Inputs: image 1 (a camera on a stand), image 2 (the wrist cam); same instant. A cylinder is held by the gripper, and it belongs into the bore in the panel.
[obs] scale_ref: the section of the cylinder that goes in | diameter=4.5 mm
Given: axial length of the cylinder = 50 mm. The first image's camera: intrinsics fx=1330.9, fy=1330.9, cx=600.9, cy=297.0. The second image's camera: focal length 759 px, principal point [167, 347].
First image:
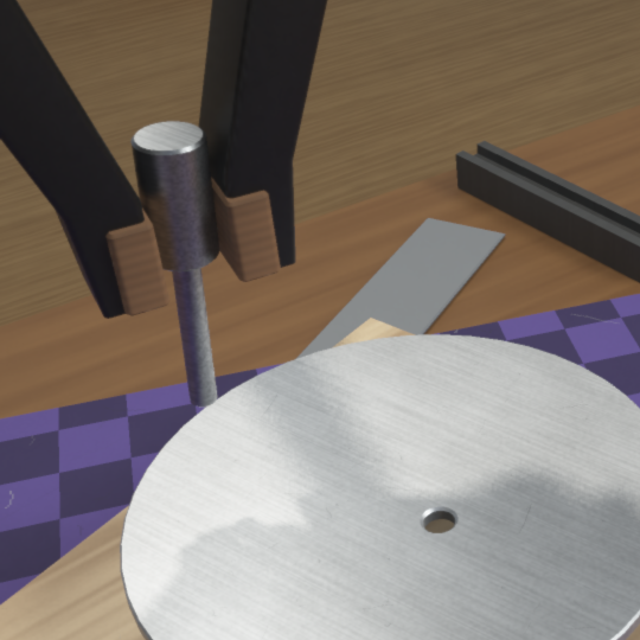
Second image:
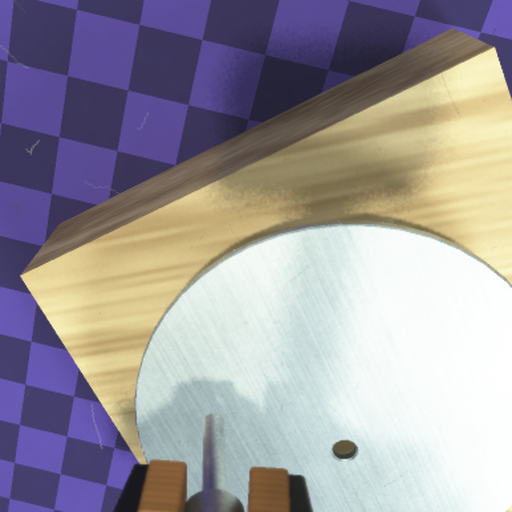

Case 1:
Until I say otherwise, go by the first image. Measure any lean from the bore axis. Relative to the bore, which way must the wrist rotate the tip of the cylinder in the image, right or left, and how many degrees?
Right, 3.5 degrees
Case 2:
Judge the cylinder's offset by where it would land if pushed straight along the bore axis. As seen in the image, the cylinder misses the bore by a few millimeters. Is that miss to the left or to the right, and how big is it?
To the left, 36.4 mm
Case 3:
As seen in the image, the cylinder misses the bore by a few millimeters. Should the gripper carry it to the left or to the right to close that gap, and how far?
To the right, 36.4 mm
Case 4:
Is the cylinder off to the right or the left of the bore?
It's off to the left.
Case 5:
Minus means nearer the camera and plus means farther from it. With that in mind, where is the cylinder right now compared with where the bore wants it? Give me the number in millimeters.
+13.5 mm
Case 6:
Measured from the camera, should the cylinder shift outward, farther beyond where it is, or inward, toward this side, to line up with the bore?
Inward
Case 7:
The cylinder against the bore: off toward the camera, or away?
away
